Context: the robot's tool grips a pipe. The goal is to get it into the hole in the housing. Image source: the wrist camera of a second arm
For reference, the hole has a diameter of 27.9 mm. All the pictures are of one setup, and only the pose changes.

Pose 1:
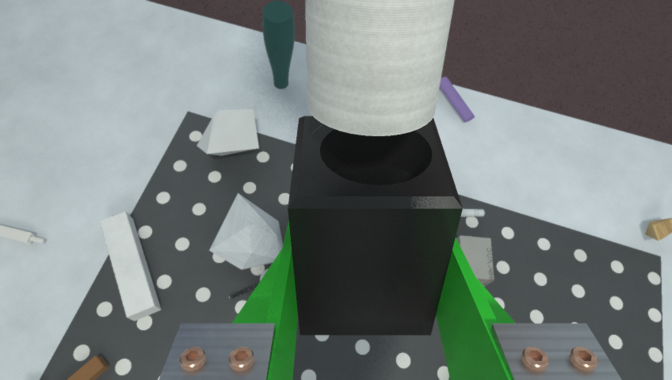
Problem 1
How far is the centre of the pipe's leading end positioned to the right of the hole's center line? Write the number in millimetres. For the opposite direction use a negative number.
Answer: -2
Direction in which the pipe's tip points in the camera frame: [-0.02, 0.80, 0.60]

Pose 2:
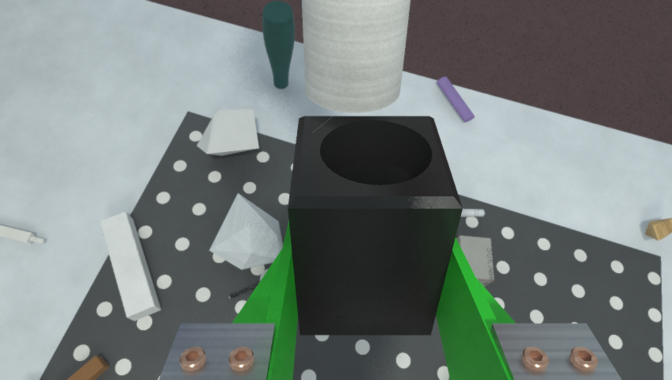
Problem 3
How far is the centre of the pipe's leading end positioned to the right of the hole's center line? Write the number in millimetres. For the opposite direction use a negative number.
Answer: -7
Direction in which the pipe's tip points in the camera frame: [-0.01, 0.76, 0.65]

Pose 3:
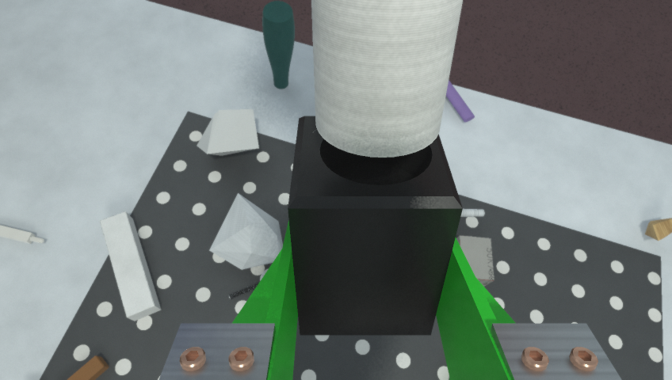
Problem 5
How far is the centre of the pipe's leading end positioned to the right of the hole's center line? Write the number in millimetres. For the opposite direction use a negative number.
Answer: 0
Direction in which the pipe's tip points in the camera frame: [0.00, 0.76, 0.65]

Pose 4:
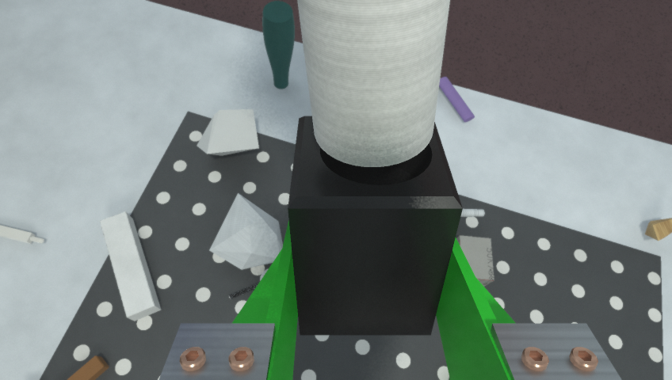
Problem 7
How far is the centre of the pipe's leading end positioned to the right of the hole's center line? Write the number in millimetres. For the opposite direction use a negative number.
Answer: -1
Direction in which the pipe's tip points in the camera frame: [0.06, 0.68, 0.73]

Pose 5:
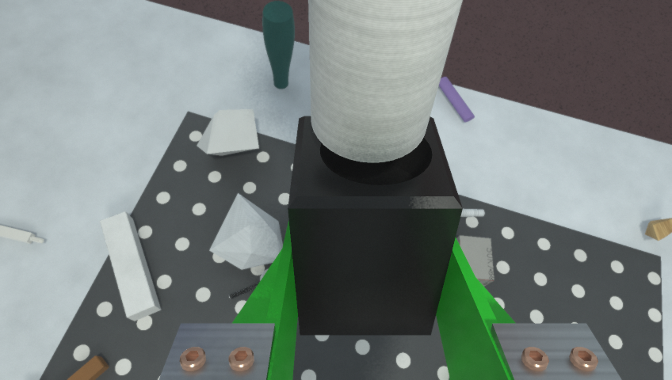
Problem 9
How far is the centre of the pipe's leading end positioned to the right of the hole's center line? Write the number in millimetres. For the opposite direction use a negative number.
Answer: -2
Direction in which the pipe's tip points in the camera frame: [-0.03, 0.59, 0.81]

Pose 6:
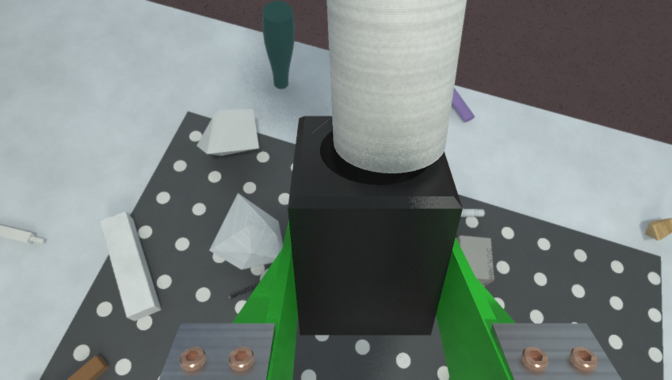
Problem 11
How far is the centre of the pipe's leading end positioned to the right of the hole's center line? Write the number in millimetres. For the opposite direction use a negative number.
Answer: 3
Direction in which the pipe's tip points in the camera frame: [0.04, 0.77, 0.63]

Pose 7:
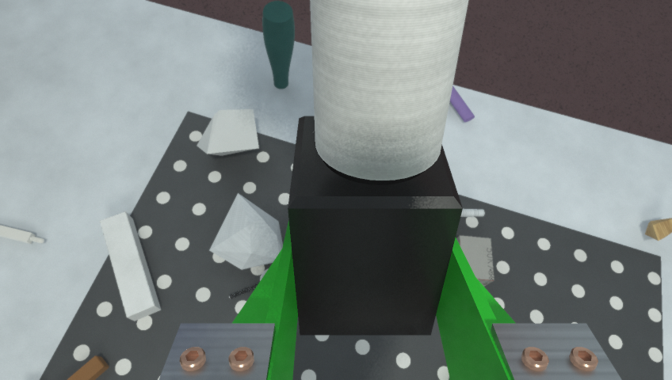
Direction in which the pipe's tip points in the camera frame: [0.00, 0.76, 0.65]

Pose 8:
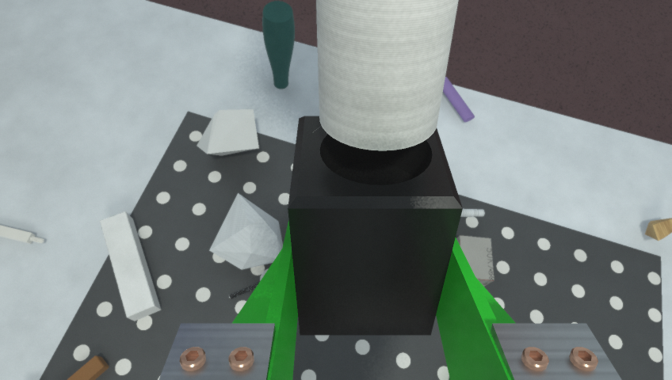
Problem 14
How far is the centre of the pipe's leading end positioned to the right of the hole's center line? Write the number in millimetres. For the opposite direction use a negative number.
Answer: 0
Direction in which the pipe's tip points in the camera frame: [0.00, 0.76, 0.65]
